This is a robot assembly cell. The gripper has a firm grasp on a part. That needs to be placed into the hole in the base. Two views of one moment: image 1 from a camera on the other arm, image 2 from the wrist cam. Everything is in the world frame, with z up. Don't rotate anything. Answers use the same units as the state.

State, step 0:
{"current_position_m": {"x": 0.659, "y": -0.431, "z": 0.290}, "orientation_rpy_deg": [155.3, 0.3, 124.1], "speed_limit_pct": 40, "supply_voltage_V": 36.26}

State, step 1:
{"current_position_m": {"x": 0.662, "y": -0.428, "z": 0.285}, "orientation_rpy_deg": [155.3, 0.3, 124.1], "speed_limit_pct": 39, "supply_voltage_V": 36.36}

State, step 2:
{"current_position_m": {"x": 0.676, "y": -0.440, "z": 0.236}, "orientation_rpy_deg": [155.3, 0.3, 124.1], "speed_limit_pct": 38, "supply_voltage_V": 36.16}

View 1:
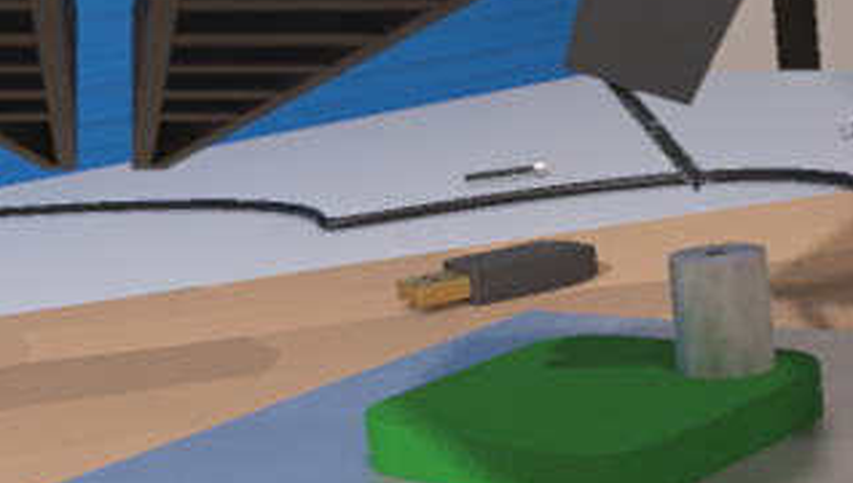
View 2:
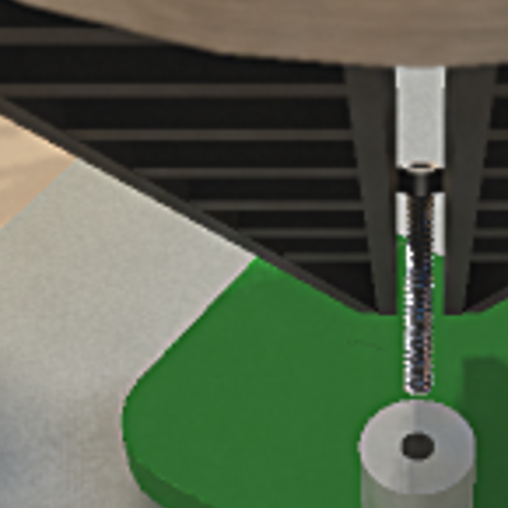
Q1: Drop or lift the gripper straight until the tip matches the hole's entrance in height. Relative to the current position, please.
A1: {"x": 0.000, "y": 0.000, "z": -0.009}

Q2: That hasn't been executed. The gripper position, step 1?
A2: {"x": 0.662, "y": -0.428, "z": 0.285}
